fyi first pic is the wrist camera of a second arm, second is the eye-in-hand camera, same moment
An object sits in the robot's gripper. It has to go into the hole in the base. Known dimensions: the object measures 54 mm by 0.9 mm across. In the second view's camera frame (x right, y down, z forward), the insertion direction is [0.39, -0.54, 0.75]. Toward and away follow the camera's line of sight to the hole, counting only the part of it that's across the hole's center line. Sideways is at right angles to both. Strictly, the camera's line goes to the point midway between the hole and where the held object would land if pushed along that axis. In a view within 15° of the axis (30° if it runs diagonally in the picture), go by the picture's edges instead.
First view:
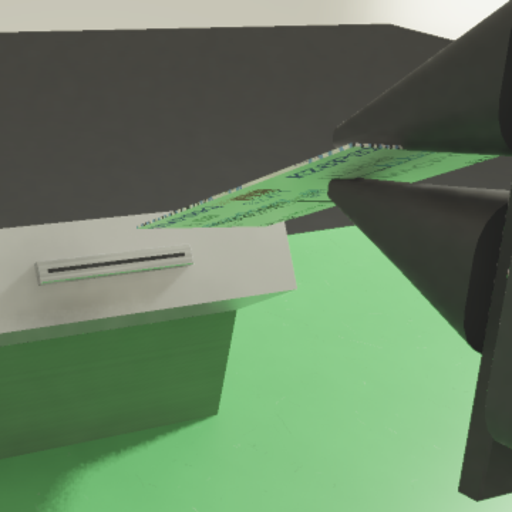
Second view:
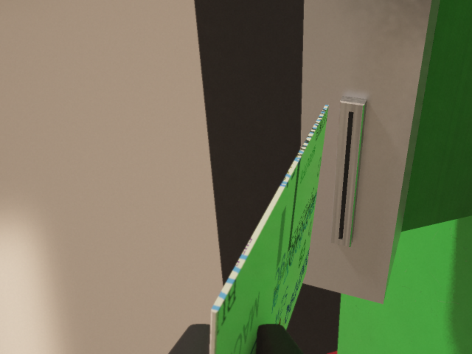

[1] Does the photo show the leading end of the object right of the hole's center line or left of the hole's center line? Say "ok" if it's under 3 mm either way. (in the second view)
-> left
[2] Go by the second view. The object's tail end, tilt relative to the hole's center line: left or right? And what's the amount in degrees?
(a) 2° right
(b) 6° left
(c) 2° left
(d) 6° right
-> a
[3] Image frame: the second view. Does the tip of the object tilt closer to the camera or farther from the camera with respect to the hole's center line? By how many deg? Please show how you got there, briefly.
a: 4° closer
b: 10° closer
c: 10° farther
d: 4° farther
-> Tip at x=315, y=194
50 mm back along its center line: x=270, y=302
If it were straight, that would be at x=251, y=326
The difference has a component of 26.4 px closer to the camera
At about 2.92 px/mm, that's 26.4 / 2.92 = 9.0 mm
Its tail end leans asin(9.0 / 50) = 10° that way, so its tip points farther from the camera
Final answer: c
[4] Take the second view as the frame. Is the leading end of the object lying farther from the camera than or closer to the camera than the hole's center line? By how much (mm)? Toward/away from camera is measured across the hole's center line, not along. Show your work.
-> The second view: tip at x=315, y=194, hole at x=345, y=180
The first view: tip at x=204, y=226, hole at x=118, y=262
Let g be the gap along the axis, d the offset away from the second view's camera, and s the offset to the right in the second view
s ≈ -6.8 mm
In the second view it looks 6.9 mm out along the axis: 0.6 g + 0.8 d + 0.02 s = 6.9
In the first view it looks 30.1 mm out along the axis: 0.43 g - 0.7 d - 0.57 s = 30.1
Solving: g = 33.9 mm, d = -16.6 mm
Final answer: closer, 16.6 mm
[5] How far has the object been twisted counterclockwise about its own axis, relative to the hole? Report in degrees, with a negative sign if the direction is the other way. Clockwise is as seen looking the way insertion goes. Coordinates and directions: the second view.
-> -3
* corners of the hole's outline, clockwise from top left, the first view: x=49, y=268, x=182, y=252, x=183, y=256, x=50, y=273
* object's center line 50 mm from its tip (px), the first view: x=317, y=188
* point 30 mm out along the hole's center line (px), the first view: x=151, y=241
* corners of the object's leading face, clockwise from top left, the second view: x=324, y=109, x=328, y=109, x=306, y=267, x=304, y=267
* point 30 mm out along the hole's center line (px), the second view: x=322, y=234
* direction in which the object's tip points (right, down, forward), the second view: [0.31, -0.42, 0.85]
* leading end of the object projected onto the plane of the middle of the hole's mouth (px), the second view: x=343, y=136
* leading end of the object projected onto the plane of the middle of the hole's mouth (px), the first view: x=161, y=251
